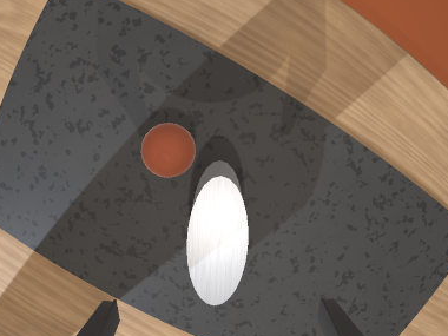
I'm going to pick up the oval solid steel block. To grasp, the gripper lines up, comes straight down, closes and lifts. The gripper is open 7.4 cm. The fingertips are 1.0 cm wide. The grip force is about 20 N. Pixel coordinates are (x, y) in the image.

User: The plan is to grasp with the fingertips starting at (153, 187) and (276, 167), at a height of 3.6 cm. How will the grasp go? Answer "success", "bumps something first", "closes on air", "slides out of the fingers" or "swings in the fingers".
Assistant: slides out of the fingers
